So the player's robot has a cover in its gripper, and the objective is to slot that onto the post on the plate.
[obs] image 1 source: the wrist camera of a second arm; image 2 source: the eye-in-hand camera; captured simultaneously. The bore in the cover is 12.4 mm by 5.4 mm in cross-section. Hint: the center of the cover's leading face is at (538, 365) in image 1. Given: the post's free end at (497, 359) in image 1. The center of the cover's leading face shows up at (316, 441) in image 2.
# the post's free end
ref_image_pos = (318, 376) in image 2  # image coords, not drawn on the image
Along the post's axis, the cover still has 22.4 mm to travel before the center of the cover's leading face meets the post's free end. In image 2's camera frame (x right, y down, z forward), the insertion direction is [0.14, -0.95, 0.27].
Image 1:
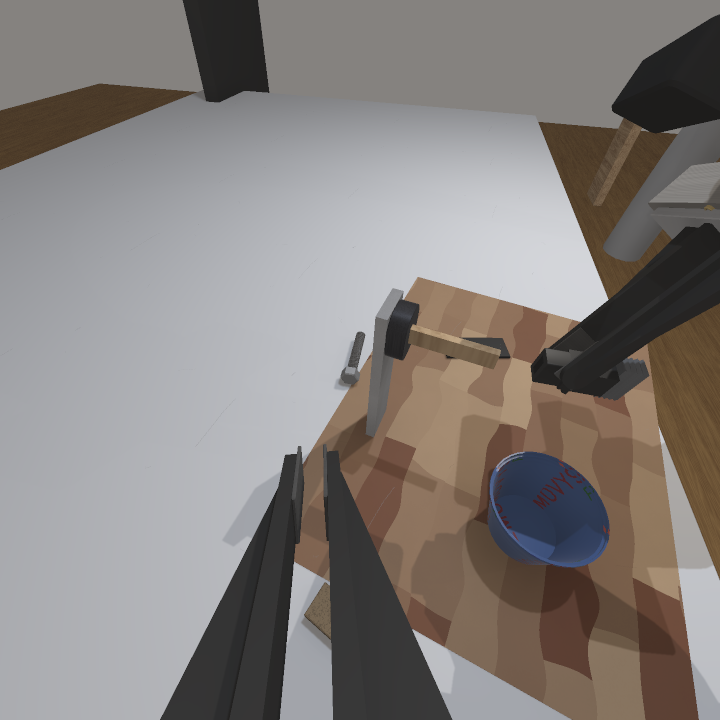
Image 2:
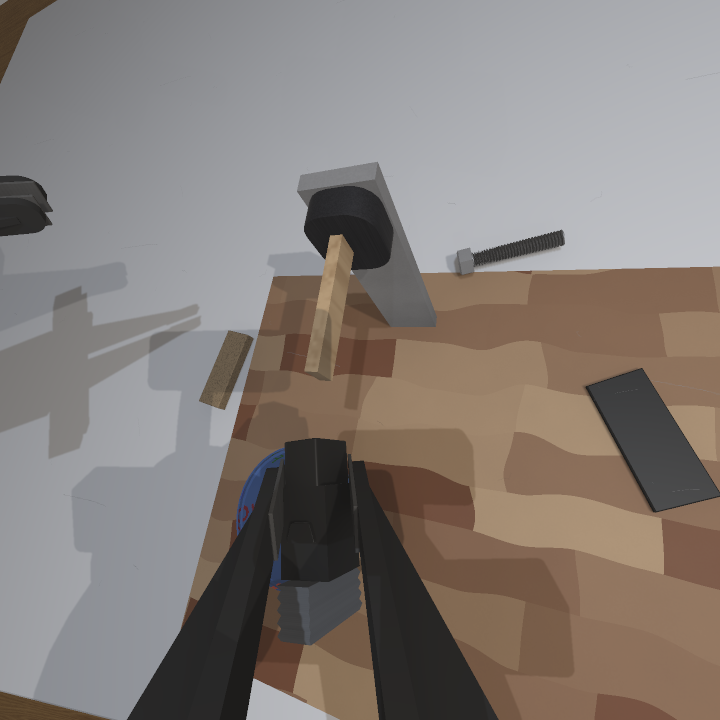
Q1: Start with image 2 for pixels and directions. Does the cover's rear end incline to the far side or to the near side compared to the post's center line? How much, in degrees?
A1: Near side, 4 degrees

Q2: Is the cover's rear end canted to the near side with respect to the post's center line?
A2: Yes

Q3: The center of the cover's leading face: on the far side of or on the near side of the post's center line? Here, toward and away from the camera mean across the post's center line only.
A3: Near side

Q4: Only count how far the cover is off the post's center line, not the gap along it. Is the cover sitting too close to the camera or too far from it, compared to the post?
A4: Too close

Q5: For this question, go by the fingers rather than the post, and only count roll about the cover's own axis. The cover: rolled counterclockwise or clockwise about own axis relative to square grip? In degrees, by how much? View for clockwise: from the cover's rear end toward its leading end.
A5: Counterclockwise, 30 degrees

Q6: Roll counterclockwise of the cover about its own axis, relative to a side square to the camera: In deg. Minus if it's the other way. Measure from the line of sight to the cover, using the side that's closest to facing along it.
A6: 33

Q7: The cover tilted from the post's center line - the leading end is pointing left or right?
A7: Left

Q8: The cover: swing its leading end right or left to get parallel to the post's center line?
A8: Right

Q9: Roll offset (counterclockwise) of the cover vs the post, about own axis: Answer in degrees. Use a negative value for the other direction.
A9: 7

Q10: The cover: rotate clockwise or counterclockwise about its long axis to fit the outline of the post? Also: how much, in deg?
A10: Clockwise, 7 degrees
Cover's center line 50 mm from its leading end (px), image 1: (627, 381)
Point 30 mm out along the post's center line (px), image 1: (550, 376)
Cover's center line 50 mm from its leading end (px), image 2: (323, 617)
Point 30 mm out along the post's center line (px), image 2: (303, 463)
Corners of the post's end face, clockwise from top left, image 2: (304, 371), (317, 372), (332, 381), (319, 380)
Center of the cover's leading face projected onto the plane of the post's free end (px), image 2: (327, 375)
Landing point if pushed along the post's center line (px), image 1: (499, 353)

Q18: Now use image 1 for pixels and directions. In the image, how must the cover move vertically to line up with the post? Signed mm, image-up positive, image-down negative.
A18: -4.0 mm

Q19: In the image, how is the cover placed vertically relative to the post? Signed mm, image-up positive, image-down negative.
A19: +4.0 mm
